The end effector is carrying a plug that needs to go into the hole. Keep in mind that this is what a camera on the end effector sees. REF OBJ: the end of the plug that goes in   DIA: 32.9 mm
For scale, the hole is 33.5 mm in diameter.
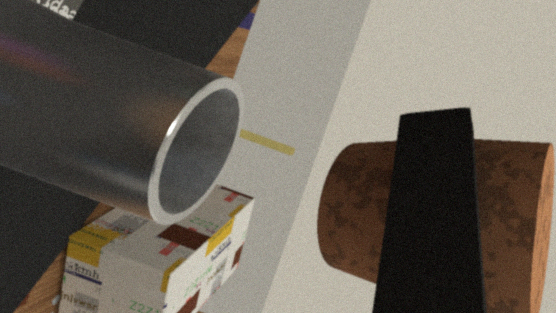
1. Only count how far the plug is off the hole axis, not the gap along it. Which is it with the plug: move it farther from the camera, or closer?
Move it farther from the camera, 19.5 mm.

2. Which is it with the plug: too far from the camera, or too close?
Too close to the camera, 19.5 mm.

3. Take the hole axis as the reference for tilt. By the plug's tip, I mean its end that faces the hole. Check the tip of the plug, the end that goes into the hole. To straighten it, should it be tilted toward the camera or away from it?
Toward the camera

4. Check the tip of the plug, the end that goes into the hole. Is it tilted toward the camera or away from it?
Away from it

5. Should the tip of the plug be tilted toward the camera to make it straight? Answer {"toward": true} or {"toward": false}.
{"toward": true}

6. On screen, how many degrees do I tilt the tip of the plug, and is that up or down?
10°, up

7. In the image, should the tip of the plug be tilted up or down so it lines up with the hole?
up
